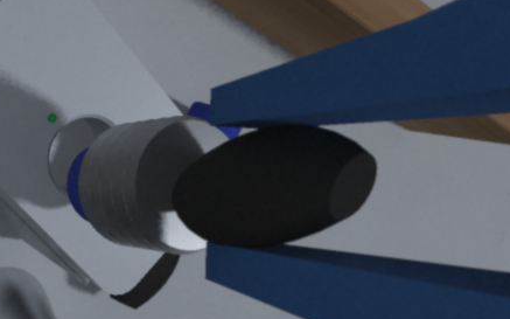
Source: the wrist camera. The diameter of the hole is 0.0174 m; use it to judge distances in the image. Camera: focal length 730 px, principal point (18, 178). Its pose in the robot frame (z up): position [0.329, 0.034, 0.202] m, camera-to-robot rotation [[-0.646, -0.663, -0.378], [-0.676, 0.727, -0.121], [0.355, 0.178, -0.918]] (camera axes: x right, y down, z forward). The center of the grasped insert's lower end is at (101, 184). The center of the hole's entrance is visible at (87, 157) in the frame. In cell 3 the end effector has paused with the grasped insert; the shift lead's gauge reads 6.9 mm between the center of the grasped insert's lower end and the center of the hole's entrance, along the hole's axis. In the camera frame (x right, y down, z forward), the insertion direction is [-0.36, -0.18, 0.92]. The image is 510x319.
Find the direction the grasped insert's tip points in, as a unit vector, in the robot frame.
[-0.11, 0.14, -0.98]

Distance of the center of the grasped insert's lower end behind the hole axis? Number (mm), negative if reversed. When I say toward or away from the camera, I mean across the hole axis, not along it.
+2

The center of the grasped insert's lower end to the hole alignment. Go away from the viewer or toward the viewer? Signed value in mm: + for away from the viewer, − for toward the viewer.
-2

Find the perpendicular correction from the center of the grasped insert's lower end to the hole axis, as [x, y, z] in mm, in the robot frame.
[3.3, -3.2, 0.0]

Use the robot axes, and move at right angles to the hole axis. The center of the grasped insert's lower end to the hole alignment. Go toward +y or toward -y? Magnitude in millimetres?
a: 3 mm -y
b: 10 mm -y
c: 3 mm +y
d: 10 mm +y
a

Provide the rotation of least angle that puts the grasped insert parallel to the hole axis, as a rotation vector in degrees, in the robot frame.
[-8, -7, 0]

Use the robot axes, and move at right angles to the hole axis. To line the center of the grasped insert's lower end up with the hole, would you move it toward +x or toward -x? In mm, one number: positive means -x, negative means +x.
-3
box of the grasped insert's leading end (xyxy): [66, 146, 135, 223]
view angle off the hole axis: 28°
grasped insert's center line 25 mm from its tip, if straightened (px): (166, 210)
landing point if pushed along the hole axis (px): (87, 178)
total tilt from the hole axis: 11°
